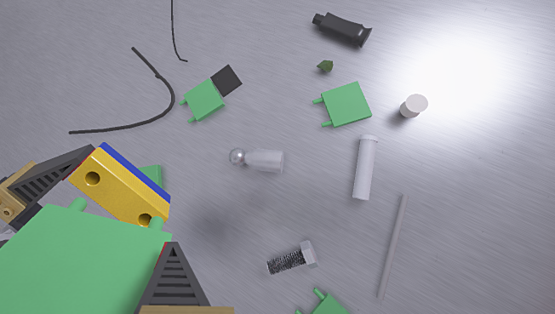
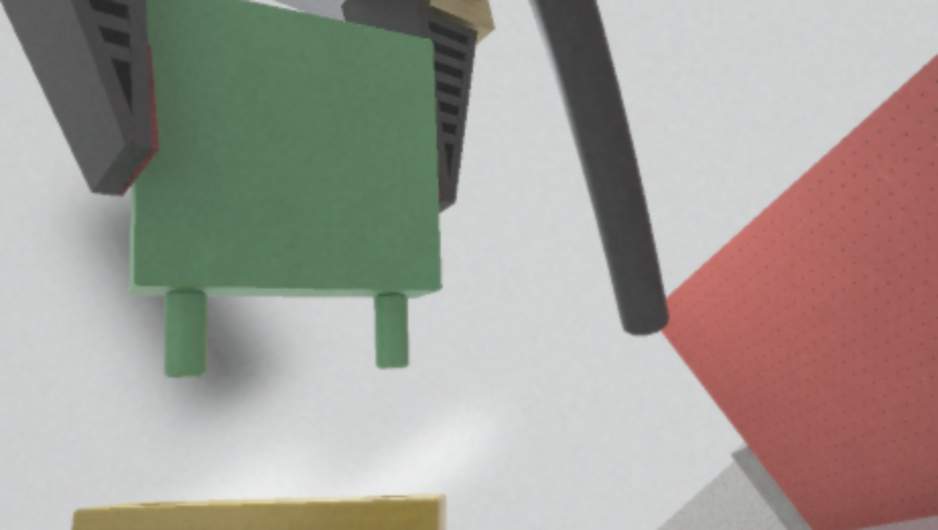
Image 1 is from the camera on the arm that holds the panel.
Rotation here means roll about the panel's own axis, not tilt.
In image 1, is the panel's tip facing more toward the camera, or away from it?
away

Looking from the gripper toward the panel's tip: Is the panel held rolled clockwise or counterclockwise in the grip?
clockwise

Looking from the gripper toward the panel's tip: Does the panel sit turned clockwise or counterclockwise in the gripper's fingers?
clockwise
